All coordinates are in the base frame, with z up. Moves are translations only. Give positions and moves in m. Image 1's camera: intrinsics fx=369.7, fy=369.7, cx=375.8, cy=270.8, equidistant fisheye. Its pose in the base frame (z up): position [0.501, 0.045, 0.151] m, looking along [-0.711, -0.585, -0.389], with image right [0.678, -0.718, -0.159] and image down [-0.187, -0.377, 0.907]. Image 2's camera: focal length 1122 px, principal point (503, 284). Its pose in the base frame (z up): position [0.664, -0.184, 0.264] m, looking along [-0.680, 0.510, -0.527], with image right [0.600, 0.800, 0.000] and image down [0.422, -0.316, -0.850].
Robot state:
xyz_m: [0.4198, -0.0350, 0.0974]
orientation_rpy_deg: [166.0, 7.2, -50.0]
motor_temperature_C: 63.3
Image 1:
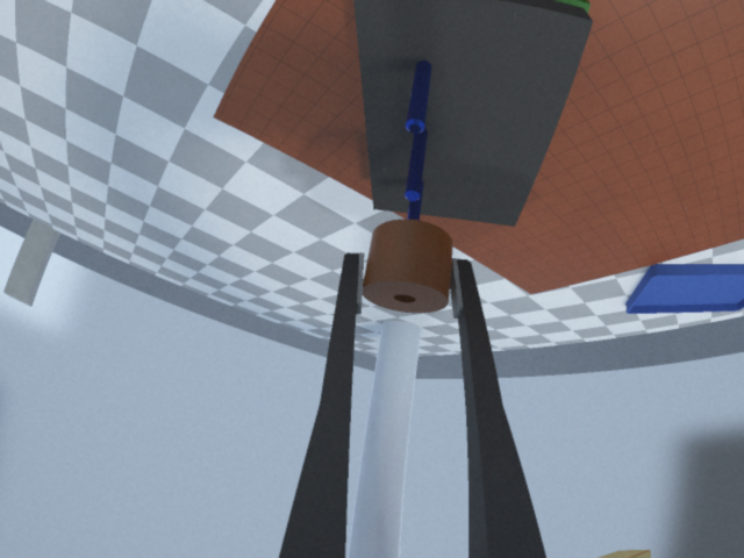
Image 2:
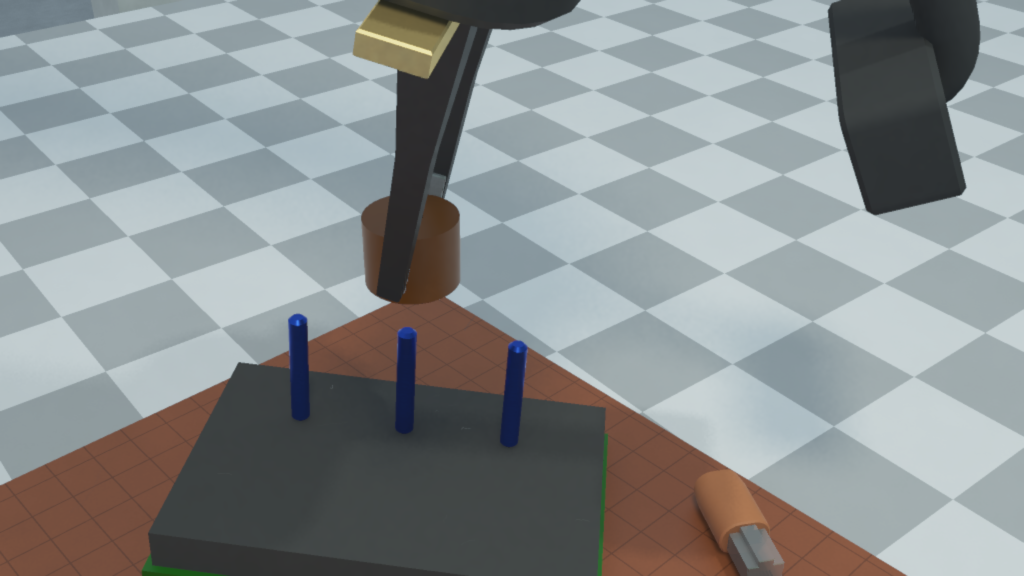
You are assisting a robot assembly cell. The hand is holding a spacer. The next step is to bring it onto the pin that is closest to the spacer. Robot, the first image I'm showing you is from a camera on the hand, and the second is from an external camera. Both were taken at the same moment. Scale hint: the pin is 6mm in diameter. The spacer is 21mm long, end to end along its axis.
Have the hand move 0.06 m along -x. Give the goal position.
[0.3598, -0.0350, 0.0974]
